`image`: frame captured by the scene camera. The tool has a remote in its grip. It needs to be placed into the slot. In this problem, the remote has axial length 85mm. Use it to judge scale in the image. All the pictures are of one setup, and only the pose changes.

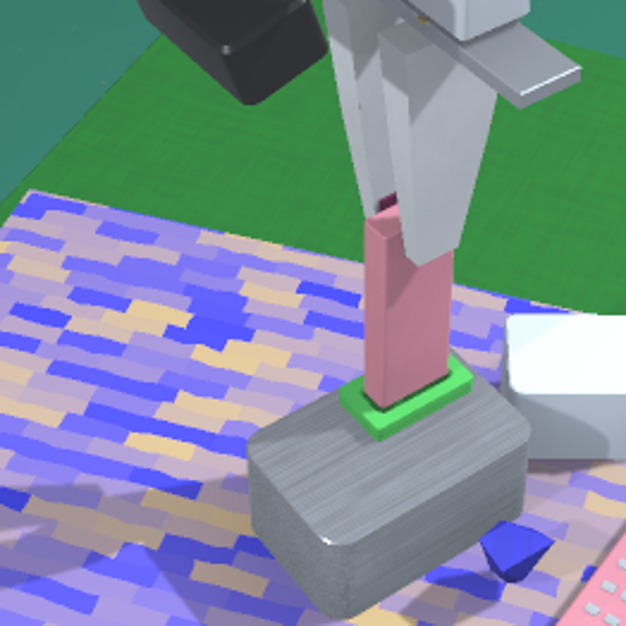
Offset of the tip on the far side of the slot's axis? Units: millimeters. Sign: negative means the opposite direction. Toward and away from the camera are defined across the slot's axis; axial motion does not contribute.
0

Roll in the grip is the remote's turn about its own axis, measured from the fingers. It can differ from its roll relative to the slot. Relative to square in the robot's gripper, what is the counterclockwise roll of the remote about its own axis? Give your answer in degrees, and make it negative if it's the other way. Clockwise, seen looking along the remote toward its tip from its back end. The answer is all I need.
0

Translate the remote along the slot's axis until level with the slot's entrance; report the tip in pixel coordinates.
[406, 382]

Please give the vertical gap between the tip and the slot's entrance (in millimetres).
1 mm

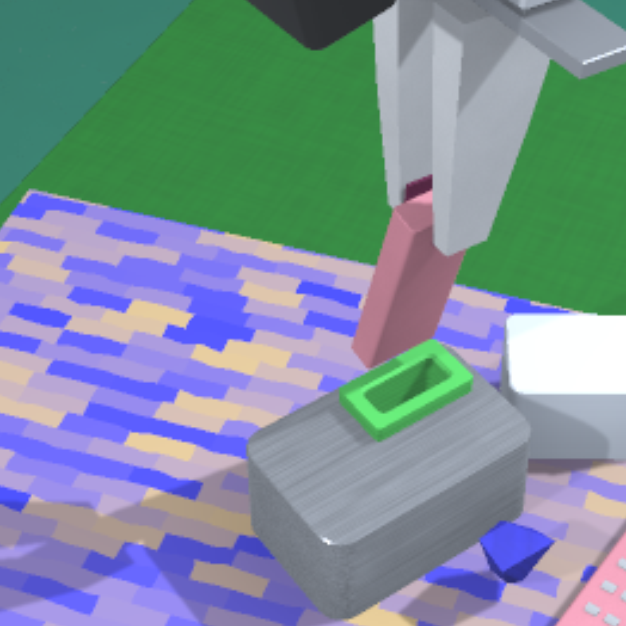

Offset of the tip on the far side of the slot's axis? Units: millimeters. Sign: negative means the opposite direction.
7

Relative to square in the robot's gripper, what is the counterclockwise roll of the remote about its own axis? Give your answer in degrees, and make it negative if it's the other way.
0

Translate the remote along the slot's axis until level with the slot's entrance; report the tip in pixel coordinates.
[392, 367]

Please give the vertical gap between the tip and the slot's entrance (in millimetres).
14 mm

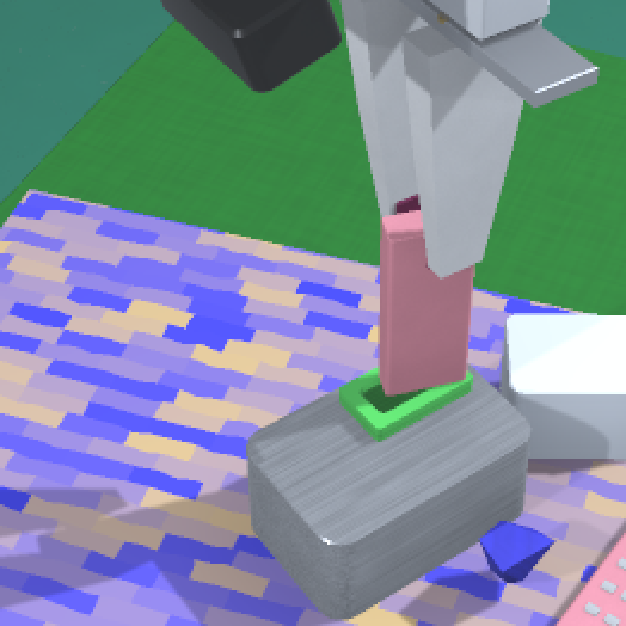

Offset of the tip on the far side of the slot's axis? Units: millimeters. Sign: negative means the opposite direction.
3

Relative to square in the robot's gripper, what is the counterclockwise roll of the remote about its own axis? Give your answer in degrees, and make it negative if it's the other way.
-18

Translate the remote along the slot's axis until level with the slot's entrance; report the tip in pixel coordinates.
[422, 377]

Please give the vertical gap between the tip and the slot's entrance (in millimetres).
1 mm

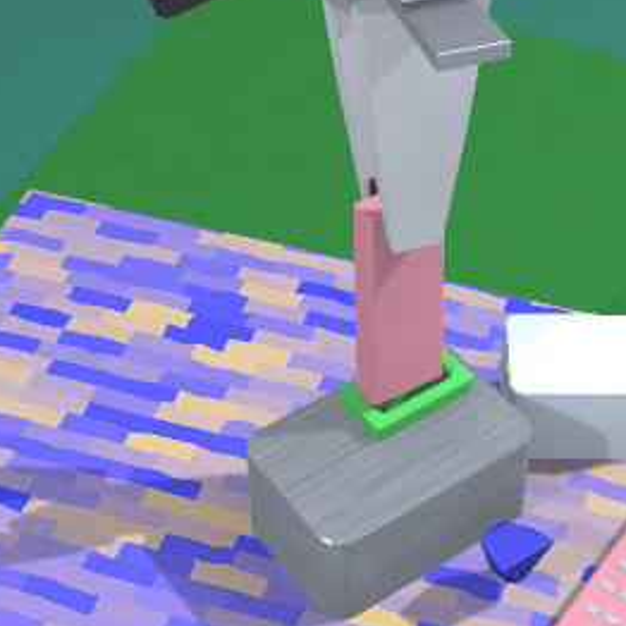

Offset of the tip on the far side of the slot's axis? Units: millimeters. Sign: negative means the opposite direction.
-2

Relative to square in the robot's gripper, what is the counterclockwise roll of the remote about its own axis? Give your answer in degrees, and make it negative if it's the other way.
14

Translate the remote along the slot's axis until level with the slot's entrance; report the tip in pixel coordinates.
[399, 386]

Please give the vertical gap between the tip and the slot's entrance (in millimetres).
2 mm

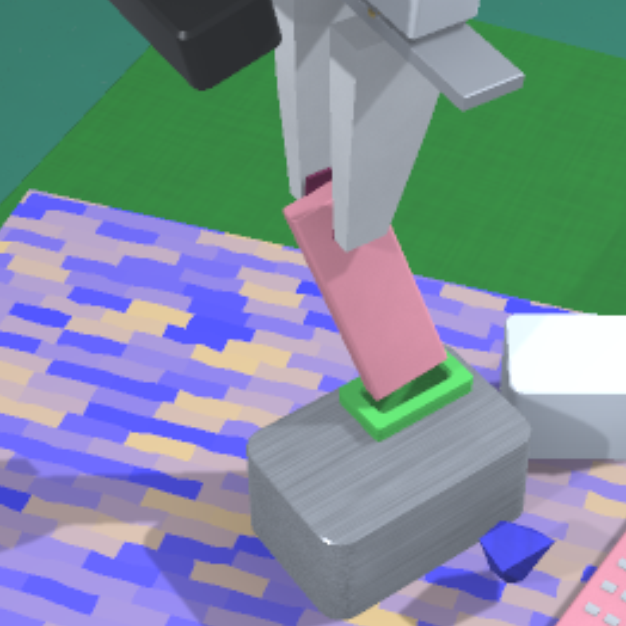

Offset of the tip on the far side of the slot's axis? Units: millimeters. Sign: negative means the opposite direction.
0

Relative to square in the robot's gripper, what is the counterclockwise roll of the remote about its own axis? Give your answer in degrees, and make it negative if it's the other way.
-6

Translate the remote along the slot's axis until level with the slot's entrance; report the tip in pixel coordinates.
[406, 382]

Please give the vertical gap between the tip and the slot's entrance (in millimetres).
5 mm

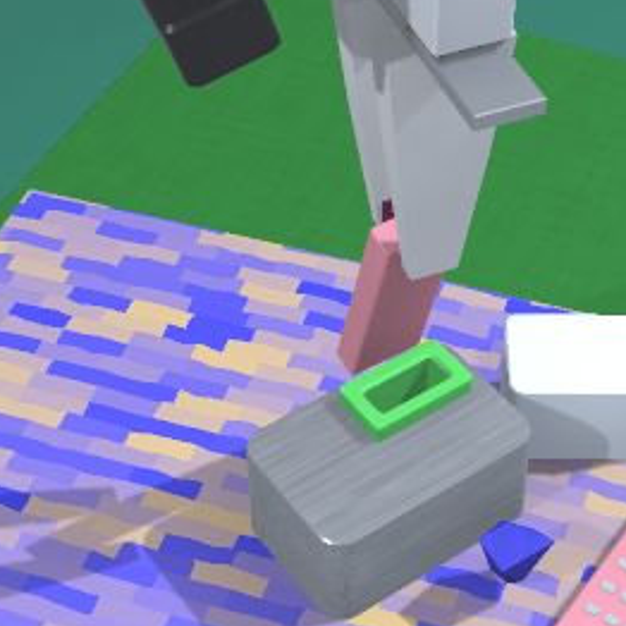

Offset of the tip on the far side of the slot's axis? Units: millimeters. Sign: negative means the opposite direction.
16

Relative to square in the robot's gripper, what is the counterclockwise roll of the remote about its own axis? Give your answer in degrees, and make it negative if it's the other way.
11

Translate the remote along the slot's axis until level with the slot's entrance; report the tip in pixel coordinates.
[378, 352]

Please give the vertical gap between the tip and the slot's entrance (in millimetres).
2 mm

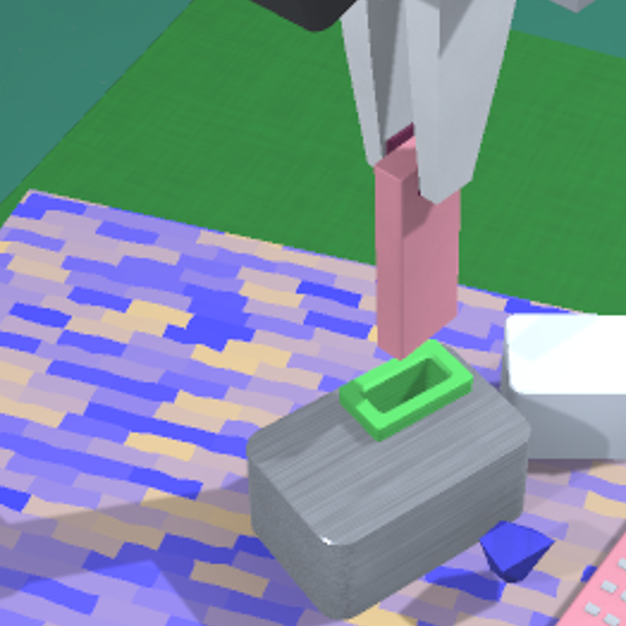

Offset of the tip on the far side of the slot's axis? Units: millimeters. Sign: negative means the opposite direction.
-6

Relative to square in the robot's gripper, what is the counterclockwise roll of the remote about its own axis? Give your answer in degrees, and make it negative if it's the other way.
0

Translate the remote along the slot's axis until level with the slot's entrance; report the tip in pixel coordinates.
[415, 394]

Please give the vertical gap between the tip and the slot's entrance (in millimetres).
34 mm

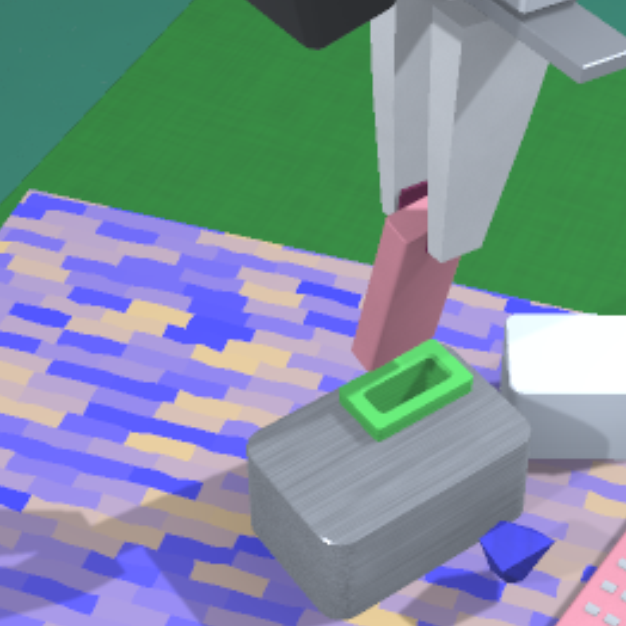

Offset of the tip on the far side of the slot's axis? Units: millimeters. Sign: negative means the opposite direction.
6

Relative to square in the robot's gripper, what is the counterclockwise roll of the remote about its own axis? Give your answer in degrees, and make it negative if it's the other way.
1

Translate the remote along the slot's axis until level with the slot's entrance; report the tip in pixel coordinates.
[392, 370]

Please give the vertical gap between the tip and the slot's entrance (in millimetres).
15 mm
